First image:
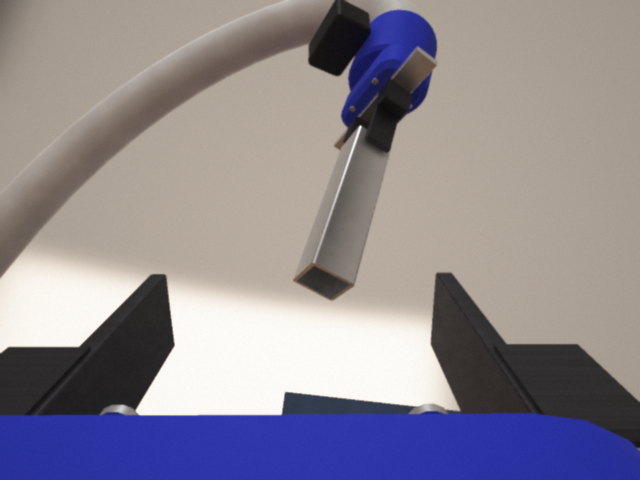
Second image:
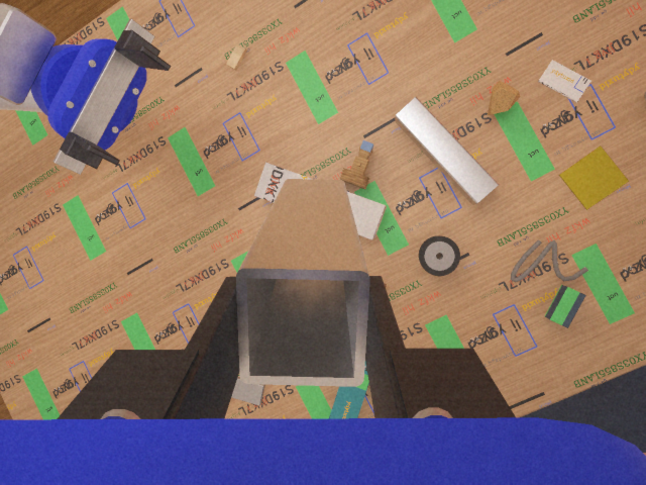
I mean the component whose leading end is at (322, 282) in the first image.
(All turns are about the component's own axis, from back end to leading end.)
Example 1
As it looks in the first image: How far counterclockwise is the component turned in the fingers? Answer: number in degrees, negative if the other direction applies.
2
